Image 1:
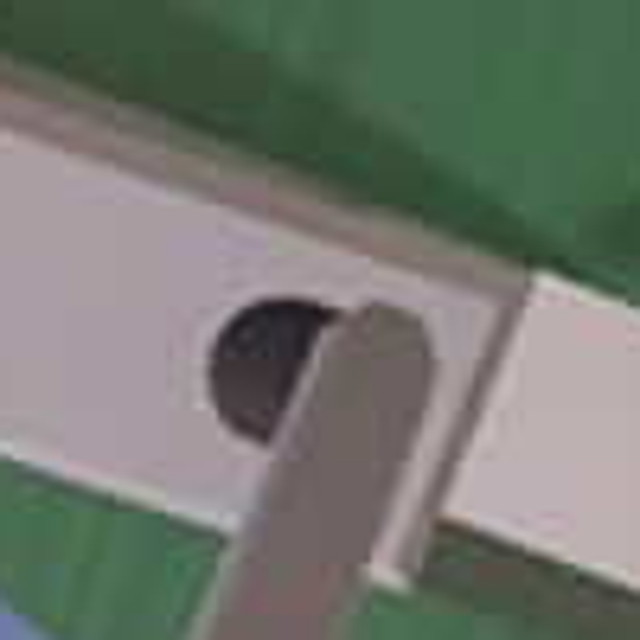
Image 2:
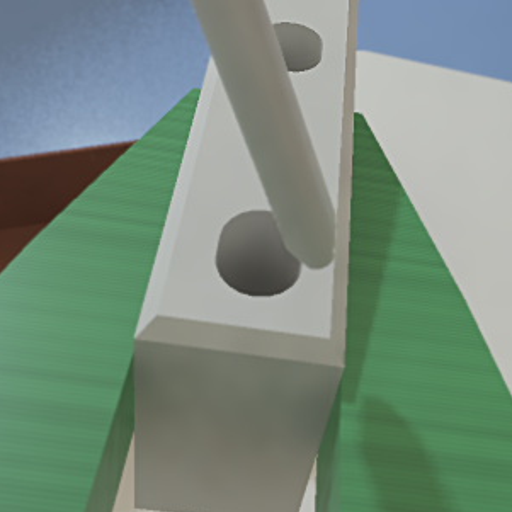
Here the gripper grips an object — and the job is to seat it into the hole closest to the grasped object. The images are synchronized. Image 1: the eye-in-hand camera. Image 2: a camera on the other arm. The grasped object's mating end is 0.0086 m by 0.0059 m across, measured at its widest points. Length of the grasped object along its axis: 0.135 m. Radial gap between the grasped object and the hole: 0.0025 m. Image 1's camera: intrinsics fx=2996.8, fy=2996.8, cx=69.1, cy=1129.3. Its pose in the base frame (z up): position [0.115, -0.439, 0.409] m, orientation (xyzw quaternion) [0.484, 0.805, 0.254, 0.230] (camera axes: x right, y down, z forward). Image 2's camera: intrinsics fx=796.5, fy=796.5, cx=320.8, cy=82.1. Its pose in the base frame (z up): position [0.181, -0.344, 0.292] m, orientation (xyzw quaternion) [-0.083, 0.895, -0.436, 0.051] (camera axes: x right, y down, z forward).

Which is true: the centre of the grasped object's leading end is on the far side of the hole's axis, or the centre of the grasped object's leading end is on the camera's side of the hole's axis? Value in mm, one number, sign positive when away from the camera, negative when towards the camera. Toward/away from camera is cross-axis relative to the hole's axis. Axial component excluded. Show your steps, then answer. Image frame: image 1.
Image 1: leading end at [392, 327], hole at [302, 380]
Image 2: leading end at [319, 253], hole at [260, 251]
Let g be the gap along the axis, d the offset away from image 1's camera, and s the offset to the right in image 1
s ≈ 6.4 mm
In image 1 it looks -3.0 mm out along the axis: 0.29 g + 0.96 d - 0.05 s = -3.0
In image 2 it looks 0.7 mm out along the axis: 0.62 g - 0.36 d - 0.7 s = 0.7
Solving: g = 5.7 mm, d = -4.5 mm
Answer: -4.5

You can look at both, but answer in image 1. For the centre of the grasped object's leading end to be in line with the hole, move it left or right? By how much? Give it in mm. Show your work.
Leading end at [392, 327], hole at [302, 380]
Gap along the axis ≈ 5.8 mm
Pushed straight in, it lands at [388, 304]
Its miss has a component of 93.2 px right
Scale that way ≈ 14.52 px/mm
Offset = 93.2 / 14.52 = 6.4 mm
Answer: left, 6.4 mm

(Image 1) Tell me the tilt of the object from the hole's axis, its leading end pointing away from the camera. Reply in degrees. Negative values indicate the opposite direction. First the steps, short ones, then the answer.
Leading end at [392, 327]
20 mm back along its center line: [316, 514]
If it were straight, that would be at [405, 418]
The difference has a component of 94.9 px away from the camera
At about 15.55 px/mm, that's 94.9 / 15.55 = 6.1 mm
Its tail end leans asin(6.1 / 20) = 18° that way, so its leading end points towards the camera
Answer: -18

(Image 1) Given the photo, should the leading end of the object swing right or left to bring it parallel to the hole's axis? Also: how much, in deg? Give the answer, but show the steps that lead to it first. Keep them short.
Leading end at [392, 327]
20 mm back along its center line: [316, 514]
If it were straight, that would be at [405, 418]
The difference has a component of 98.7 px left
At about 16.15 px/mm, that's 98.7 / 16.15 = 6.1 mm
Its tail end leans asin(6.1 / 20) = 18° that way, so its leading end points right
Answer: left, 18°
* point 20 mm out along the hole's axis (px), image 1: [307, 471]
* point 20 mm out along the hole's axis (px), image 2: [278, 137]
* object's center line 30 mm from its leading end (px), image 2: [240, 34]
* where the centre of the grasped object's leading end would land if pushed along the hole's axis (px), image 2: [312, 283]

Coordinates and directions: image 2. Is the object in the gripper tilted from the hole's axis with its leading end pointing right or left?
right

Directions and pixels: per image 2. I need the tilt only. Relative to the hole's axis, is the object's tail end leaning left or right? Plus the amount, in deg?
left, 25°

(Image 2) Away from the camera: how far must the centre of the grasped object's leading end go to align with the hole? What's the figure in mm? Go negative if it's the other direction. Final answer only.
3.3

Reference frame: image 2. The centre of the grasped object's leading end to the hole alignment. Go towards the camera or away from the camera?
away
